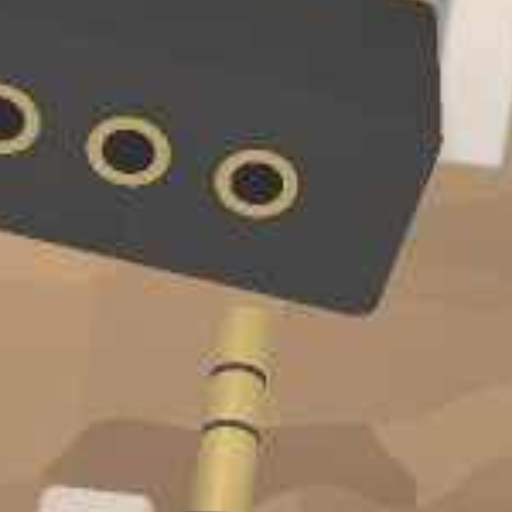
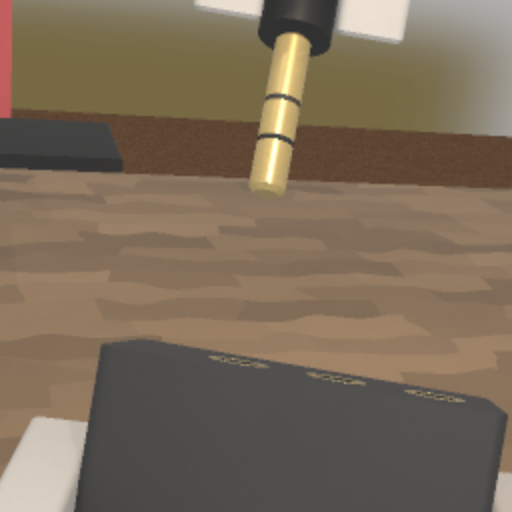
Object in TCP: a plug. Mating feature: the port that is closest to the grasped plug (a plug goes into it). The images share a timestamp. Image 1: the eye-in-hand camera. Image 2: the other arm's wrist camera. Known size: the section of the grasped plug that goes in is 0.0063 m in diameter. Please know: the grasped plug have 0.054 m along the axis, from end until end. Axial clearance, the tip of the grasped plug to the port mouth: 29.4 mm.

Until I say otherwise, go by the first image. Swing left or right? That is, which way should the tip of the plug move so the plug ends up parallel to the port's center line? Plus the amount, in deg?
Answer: 2° left

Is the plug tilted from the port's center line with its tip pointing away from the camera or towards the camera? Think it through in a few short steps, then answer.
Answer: If it were straight, the plug would be seen about 40° from end-on
It's seen about 55° from end-on
Its tail end leans 55 - 40 = 15° away from the camera, so its tip points towards the camera
Final answer: Towards

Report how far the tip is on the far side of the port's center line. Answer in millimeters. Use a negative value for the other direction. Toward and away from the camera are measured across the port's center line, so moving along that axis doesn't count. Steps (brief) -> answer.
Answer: The first image: tip at (246, 314), port at (256, 183)
The second image: tip at (265, 194), port at (239, 361)
Let g be the gap along the axis, d the offset away from the first image's camera, and s the offset to the right in the first image
s ≈ 0.4 mm
In the first image it looks 15.3 mm out along the axis: 0.59 g + 0.81 d = 15.3
In the second image it looks 29.2 mm out along the axis: 1.0 g + 0.07 d = 29.2
Solving: g = 29.4 mm, d = -2.5 mm
Final answer: -2.5

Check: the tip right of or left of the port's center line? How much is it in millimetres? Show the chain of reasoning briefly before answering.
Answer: Tip at (246, 314), port at (256, 183)
Gap along the axis ≈ 29.4 mm
Pushed straight in, it lands at (260, 168)
Its miss has a component of 2.9 px right
Scale that way ≈ 7.66 px/mm
Offset = 2.9 / 7.66 = 0.4 mm
Final answer: 0.4 mm right

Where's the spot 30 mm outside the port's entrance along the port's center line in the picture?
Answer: (241, 332)

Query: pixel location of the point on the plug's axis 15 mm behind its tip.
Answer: (232, 423)

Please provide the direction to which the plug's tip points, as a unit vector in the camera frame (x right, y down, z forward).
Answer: [0.09, -0.78, 0.62]

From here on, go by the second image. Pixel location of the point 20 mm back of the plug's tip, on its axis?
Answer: (285, 89)

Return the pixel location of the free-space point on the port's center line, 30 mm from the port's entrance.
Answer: (267, 192)

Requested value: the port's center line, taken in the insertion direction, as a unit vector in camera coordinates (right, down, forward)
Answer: [-0.17, 0.99, 0.01]

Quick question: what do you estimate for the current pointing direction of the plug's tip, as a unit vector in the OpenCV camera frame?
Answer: [-0.16, 0.96, -0.24]

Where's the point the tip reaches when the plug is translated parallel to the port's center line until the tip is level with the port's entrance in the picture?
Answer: (237, 362)
